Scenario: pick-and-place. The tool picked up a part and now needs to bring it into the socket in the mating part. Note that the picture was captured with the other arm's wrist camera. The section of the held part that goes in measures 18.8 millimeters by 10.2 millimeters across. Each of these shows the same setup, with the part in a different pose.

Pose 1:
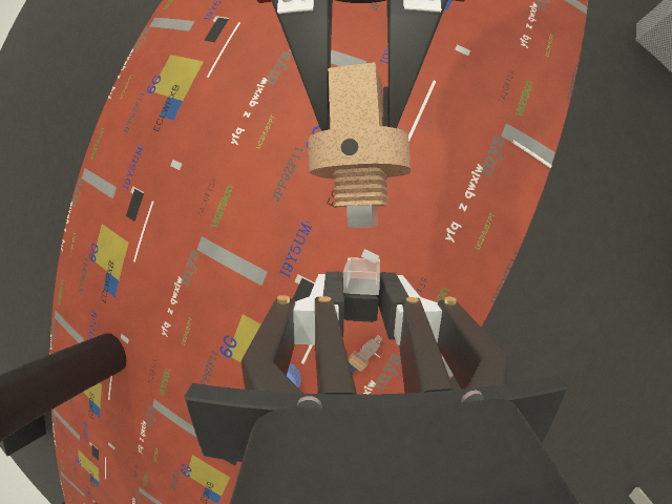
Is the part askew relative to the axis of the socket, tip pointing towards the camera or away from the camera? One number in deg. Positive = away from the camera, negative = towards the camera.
-6.4

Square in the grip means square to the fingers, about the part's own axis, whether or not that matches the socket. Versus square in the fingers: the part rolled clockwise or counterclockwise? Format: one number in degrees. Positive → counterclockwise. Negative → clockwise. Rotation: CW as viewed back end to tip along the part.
-7.8

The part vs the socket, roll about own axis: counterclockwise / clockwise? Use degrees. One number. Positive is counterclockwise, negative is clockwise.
-7.5

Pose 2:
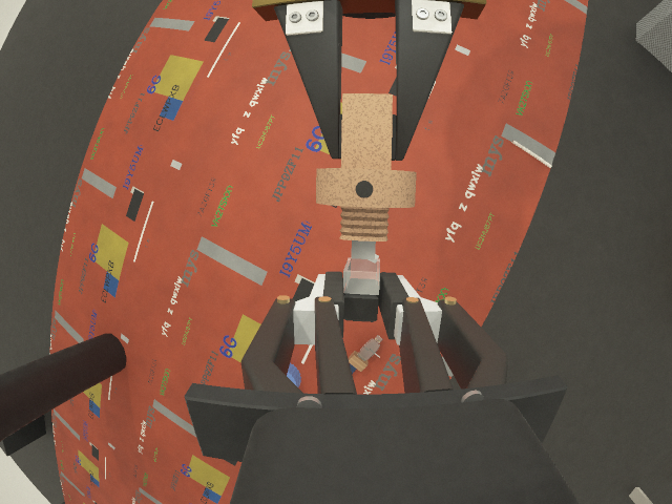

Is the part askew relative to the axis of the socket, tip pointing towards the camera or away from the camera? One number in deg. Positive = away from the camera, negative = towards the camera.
0.2

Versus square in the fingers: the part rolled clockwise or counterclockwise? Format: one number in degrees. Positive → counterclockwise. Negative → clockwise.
2.2

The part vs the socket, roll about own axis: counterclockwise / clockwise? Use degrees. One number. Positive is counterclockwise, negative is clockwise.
0.0

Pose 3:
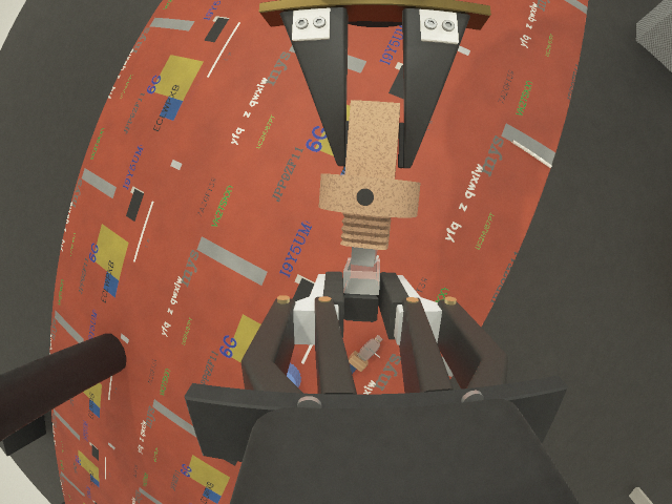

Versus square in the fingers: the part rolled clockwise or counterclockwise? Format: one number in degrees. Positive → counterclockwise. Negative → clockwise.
-3.7

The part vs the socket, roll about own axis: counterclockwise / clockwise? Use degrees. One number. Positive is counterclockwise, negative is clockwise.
-3.7
